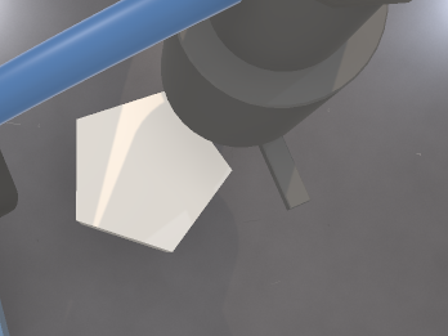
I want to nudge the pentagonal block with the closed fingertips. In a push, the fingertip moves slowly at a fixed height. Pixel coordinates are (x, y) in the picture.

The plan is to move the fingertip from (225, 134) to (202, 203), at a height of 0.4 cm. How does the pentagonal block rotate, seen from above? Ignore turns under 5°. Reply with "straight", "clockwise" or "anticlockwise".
clockwise
